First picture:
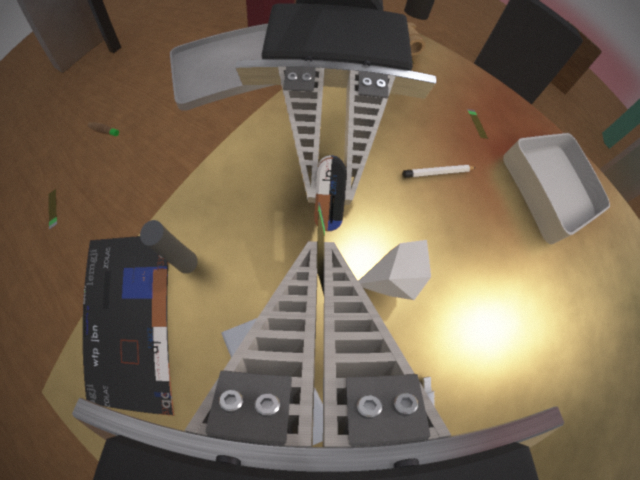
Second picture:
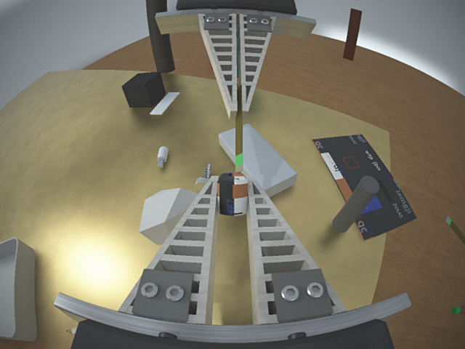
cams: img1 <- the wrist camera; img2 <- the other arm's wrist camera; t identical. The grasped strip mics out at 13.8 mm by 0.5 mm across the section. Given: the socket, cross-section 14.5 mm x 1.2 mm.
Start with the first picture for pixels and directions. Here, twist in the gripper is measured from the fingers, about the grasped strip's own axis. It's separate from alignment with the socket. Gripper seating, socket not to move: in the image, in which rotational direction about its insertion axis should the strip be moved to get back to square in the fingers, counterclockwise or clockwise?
Clockwise
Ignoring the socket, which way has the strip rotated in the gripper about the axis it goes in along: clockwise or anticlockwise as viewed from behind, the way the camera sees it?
anticlockwise
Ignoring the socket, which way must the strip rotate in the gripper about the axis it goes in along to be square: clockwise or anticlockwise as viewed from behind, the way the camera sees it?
clockwise
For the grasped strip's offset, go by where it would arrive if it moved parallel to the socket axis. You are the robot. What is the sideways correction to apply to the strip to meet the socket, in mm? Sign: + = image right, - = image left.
+5.3 mm
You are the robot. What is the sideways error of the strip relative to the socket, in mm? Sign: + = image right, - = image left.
-5.3 mm
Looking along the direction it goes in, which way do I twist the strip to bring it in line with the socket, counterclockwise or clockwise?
Twist it 15.0° clockwise.
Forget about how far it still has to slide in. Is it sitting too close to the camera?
No
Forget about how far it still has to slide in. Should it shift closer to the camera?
Yes
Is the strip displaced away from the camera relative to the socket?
Yes
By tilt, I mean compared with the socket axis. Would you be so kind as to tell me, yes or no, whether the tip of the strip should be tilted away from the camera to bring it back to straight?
Yes
